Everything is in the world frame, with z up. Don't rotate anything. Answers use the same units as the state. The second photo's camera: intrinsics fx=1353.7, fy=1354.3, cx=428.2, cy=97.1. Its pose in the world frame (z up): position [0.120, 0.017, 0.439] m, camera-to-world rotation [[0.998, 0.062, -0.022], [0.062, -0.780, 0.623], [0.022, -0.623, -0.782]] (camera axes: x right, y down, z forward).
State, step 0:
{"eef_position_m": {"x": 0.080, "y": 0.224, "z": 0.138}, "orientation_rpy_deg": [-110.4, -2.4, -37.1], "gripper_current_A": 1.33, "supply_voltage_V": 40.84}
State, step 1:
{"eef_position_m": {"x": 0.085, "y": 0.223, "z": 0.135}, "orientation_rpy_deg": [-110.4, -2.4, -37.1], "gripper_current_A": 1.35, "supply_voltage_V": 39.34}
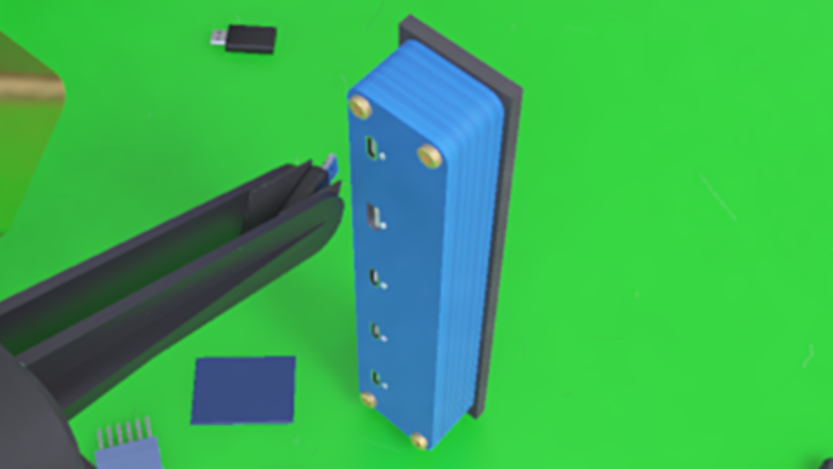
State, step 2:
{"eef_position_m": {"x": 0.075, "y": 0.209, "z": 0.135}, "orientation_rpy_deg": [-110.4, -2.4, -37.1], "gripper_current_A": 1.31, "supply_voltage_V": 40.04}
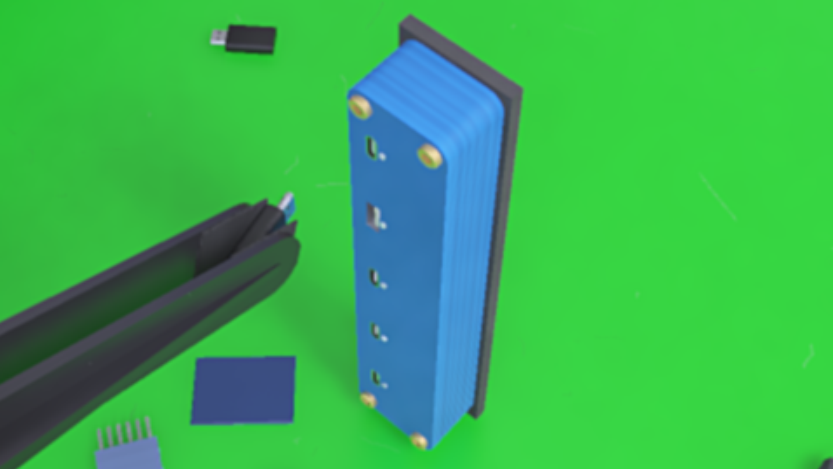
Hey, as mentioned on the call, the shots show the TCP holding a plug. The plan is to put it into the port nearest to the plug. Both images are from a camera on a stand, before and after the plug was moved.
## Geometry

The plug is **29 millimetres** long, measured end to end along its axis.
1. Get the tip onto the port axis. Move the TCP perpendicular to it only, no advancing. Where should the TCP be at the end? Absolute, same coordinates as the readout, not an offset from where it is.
{"x": 0.080, "y": 0.205, "z": 0.138}
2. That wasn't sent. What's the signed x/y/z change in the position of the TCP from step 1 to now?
{"x": -0.010, "y": -0.014, "z": 0.000}
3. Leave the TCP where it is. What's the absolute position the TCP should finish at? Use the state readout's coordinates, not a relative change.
{"x": 0.075, "y": 0.209, "z": 0.135}
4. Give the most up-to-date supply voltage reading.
40.04 V
